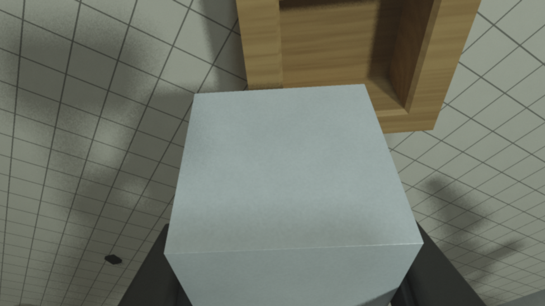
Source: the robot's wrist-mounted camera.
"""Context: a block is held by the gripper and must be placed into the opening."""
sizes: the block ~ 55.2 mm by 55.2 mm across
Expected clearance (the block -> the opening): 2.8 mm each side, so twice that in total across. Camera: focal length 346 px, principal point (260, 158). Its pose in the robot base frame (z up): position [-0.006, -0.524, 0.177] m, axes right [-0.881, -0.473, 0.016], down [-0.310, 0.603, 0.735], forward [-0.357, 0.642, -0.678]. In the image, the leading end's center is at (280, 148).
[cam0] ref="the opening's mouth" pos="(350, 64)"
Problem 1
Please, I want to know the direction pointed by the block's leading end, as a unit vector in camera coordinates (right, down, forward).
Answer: [-0.01, -0.73, 0.68]

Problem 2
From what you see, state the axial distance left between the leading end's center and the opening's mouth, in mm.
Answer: 42

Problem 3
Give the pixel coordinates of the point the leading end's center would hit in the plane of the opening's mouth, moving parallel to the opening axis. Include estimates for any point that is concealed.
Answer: (275, 84)

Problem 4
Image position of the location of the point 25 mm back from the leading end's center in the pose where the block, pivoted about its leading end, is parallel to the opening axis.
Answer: (284, 201)

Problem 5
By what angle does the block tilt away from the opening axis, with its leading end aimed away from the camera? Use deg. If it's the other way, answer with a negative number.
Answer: 0

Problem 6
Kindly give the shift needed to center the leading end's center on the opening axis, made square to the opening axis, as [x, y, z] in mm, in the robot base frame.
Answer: [-24.5, -24.6, 0.0]

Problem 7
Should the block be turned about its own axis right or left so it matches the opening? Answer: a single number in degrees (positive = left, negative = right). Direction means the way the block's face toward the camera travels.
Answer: +2

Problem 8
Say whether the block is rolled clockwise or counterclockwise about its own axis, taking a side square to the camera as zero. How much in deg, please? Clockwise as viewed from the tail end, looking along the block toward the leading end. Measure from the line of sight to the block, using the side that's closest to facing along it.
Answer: 2° clockwise

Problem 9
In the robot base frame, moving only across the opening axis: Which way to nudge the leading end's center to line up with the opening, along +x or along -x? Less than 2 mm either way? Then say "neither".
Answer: -x

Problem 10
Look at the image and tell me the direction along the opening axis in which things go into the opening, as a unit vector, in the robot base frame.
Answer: [0.00, 0.00, -1.00]
